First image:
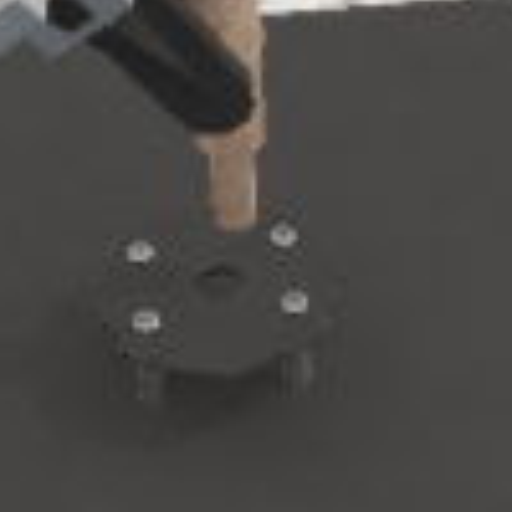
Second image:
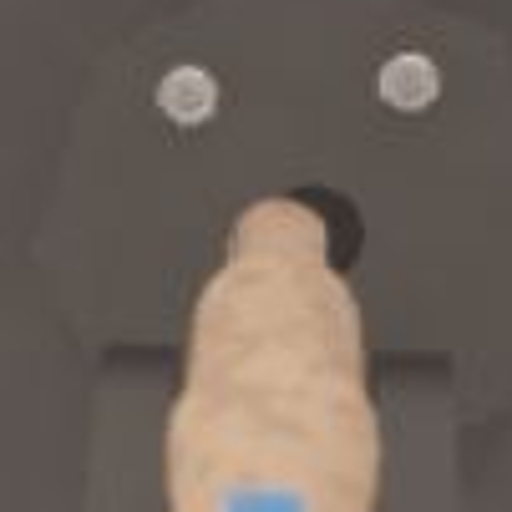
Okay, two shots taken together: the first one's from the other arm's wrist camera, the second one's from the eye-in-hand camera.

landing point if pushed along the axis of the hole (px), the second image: (283, 191)
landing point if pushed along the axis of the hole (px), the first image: (239, 272)
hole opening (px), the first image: (220, 283)
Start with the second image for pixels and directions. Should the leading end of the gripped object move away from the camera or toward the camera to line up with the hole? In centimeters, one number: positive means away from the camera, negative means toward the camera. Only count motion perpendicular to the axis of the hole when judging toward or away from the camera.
0.4
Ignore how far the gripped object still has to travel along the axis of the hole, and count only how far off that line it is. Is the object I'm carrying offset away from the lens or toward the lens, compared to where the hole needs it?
It's offset toward the lens.
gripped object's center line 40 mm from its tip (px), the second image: (273, 459)
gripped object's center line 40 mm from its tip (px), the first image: (223, 37)
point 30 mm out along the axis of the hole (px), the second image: (308, 367)
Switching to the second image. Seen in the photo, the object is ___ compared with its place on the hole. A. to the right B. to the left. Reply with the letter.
B
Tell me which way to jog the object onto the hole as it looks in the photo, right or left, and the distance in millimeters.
Right, 3 millimeters
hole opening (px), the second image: (313, 233)
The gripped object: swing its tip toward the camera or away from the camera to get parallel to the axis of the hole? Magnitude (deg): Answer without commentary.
0°
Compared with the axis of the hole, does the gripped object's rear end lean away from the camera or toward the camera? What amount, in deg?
0°
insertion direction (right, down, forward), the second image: [0.05, -0.42, 0.91]
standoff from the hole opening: 1.4 cm
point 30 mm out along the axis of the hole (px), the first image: (210, 157)
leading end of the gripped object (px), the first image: (236, 216)
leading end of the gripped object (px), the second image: (279, 244)
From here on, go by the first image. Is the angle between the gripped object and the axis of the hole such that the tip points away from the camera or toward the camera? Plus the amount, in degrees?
away, 1°
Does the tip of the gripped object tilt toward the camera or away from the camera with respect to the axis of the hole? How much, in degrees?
away, 1°
